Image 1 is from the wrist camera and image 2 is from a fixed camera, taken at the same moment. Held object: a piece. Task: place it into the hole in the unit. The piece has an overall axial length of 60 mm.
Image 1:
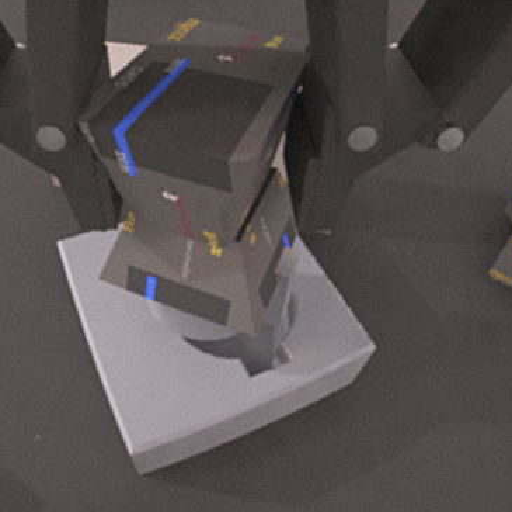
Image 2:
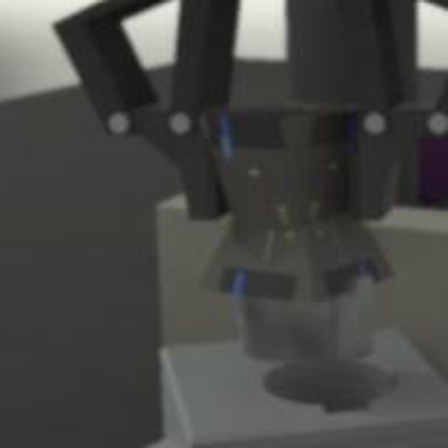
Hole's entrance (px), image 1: [233, 300]
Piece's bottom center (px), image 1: [207, 291]
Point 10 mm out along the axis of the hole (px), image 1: [236, 280]
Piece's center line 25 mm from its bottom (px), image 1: [207, 221]
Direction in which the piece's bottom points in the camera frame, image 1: [0.00, 0.78, 0.63]
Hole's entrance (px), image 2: [331, 379]
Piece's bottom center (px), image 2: [300, 348]
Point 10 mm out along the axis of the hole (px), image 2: [330, 342]
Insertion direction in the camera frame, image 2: [-0.01, 0.97, 0.26]
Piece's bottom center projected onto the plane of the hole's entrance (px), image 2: [301, 382]
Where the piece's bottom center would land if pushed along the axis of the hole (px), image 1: [206, 309]
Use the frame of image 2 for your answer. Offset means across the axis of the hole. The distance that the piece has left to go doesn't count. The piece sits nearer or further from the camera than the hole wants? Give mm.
Nearer, 1.3 mm.
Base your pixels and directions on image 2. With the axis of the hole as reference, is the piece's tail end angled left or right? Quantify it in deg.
1° left
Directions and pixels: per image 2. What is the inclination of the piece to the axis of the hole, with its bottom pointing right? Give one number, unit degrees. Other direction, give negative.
1
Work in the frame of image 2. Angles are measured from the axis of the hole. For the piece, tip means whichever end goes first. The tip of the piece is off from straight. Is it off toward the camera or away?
toward
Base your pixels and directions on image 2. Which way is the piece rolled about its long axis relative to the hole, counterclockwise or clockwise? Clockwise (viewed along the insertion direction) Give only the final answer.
Counterclockwise
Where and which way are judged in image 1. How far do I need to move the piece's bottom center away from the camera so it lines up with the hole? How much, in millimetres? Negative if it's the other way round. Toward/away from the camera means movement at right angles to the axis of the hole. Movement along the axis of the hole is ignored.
3.6
